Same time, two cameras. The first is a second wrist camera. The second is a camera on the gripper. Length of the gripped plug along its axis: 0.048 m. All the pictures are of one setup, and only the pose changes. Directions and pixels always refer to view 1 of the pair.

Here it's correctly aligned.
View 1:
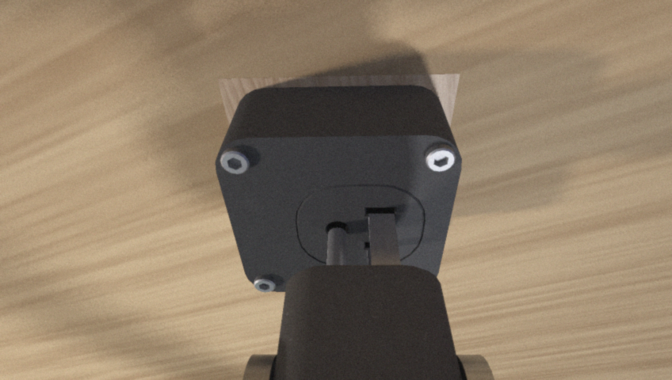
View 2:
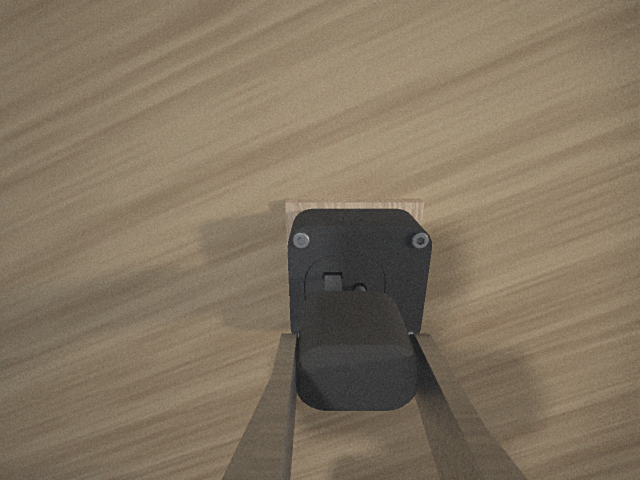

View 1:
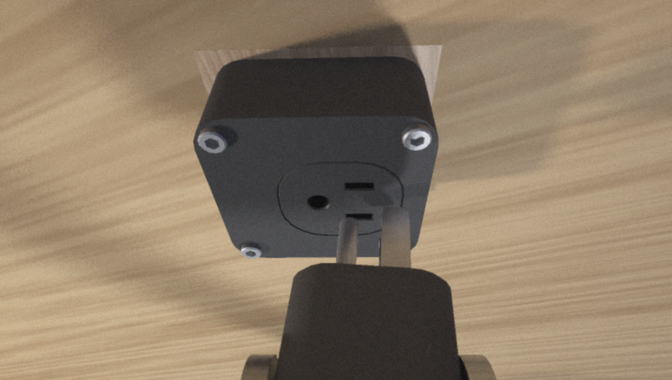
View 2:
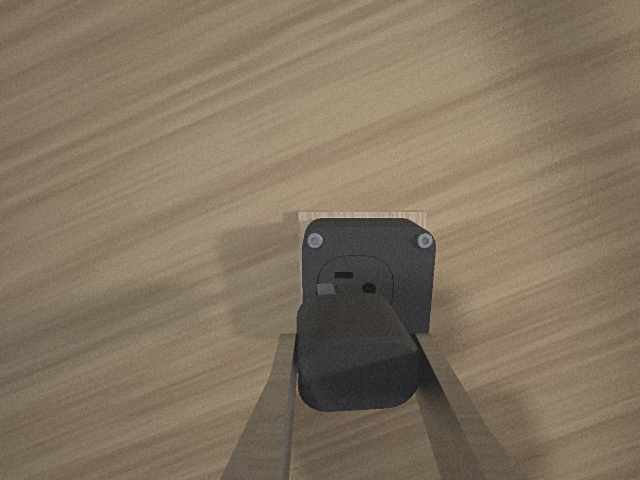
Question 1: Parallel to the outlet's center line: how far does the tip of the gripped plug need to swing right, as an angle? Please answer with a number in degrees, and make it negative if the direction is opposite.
-5

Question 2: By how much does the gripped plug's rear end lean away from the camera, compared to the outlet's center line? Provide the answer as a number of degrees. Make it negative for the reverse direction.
-2

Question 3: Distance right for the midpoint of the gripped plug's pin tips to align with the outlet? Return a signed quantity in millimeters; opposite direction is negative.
-8.3
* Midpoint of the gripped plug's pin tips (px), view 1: (372, 223)
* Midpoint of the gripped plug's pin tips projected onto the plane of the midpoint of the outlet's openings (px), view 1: (371, 199)
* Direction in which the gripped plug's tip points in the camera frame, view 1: [0.09, -0.73, 0.68]
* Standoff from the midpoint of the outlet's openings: 7.7 mm

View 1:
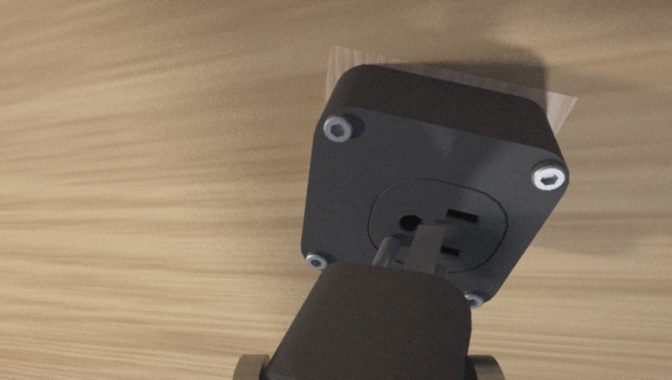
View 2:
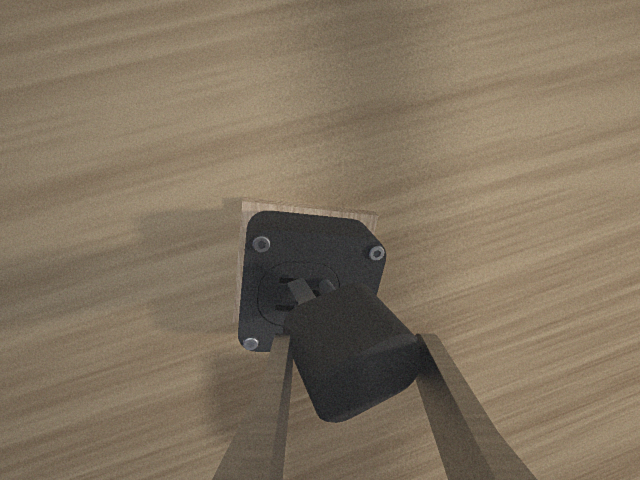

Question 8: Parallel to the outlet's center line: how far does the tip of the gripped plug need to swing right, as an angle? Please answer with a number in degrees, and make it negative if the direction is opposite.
-11

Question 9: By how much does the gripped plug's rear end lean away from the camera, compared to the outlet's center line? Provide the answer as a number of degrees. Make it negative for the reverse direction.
-3

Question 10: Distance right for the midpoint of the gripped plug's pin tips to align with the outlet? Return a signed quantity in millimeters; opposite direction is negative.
4.7
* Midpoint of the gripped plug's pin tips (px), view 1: (414, 244)
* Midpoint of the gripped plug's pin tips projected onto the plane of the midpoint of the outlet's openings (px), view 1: (414, 238)
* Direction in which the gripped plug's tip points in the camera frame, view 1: [0.39, -0.56, 0.73]
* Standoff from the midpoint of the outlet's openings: 2.2 mm

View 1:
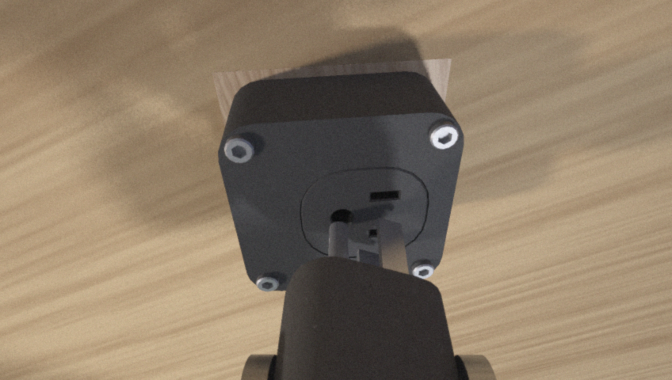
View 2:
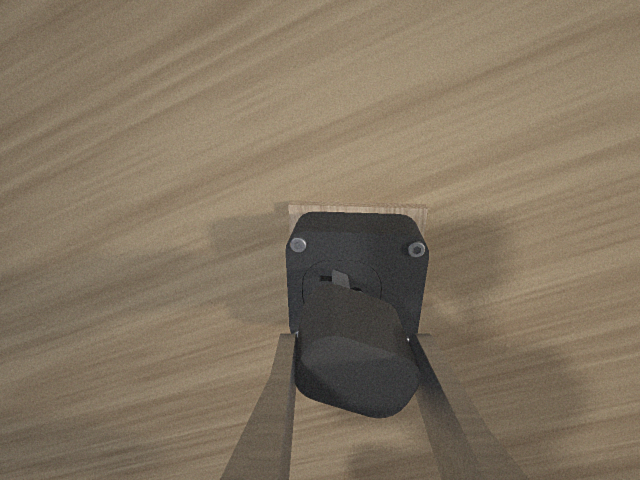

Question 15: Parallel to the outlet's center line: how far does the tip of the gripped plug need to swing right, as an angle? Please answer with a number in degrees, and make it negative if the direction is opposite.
-6

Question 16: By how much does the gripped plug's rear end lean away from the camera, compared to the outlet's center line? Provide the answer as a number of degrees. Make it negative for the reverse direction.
2

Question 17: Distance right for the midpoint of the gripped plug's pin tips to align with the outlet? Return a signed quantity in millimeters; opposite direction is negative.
2.0
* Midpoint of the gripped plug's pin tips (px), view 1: (360, 232)
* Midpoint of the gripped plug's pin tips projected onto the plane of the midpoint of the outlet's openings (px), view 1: (358, 225)
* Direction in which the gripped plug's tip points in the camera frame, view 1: [0.02, -0.65, 0.76]
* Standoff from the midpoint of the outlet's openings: 2.7 mm
